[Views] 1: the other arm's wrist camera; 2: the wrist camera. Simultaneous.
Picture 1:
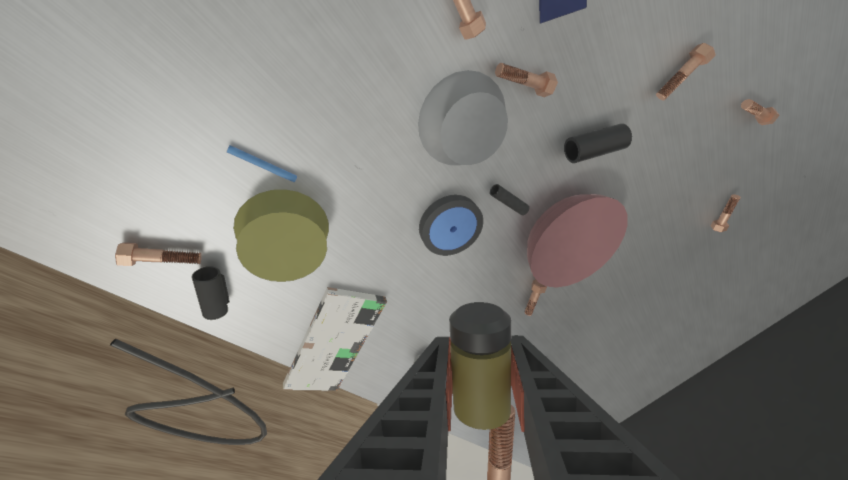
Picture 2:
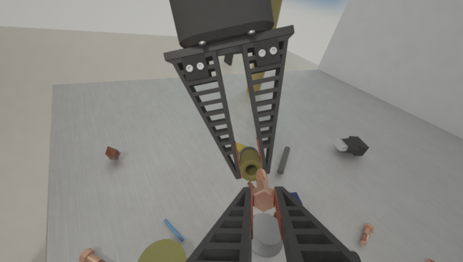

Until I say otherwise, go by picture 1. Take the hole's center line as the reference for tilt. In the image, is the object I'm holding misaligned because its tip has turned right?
Yes
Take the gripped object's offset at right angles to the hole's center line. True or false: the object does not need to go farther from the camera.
True
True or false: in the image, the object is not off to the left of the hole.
True
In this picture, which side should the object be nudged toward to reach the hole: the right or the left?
It should be nudged toward the left.
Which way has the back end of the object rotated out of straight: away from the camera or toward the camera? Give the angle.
Toward the camera, 5°
